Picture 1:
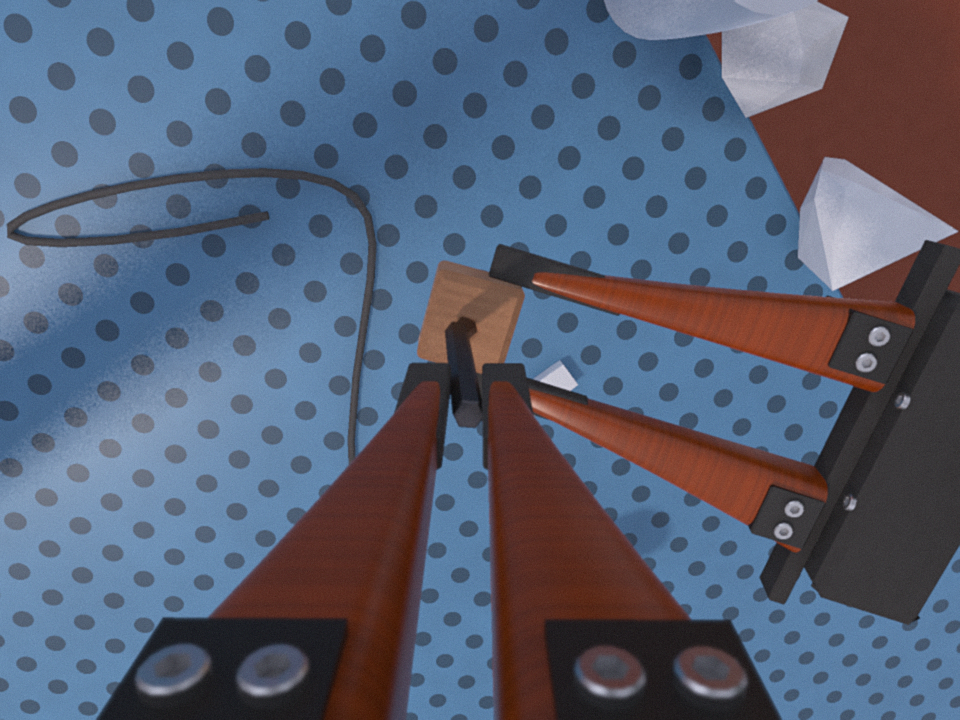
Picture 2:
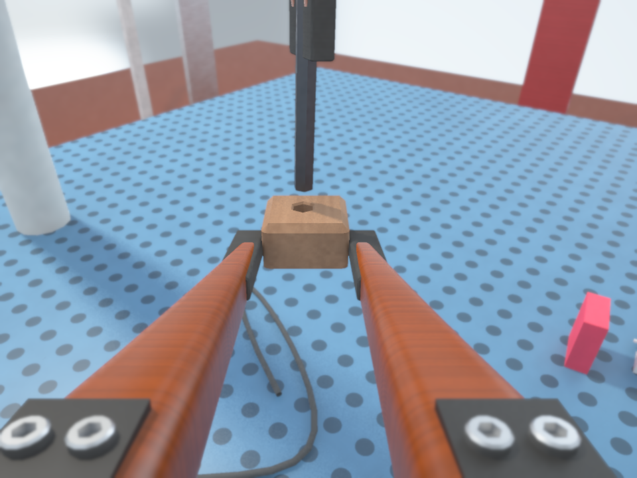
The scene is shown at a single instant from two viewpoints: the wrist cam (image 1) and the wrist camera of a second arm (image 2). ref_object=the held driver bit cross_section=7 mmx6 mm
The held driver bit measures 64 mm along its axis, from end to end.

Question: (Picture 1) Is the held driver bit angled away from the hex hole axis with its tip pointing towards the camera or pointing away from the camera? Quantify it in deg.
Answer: away, 1.3°
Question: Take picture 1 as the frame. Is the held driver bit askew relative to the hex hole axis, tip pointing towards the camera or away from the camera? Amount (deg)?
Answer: away, 1.3°
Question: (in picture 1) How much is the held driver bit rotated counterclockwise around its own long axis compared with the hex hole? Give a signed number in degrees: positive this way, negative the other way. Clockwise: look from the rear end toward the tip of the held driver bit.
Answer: 8.9
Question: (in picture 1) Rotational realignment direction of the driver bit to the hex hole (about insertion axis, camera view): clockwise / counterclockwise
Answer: clockwise
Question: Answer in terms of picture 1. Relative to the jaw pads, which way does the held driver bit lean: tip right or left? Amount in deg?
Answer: left, 4.1°
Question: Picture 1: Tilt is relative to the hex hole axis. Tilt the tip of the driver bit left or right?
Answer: Right
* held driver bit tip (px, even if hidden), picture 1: (456, 331)
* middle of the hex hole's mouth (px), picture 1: (465, 328)
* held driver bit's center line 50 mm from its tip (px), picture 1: (465, 391)
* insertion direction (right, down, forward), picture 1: [-0.03, -0.34, 0.94]
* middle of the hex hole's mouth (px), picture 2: (303, 206)
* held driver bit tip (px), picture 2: (303, 188)
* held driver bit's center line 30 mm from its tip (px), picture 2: (305, 100)
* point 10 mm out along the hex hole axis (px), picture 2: (302, 179)
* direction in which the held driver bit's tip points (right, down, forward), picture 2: [-0.03, 0.86, 0.51]
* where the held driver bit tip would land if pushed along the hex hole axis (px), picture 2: (303, 203)
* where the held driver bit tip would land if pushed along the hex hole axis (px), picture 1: (456, 326)
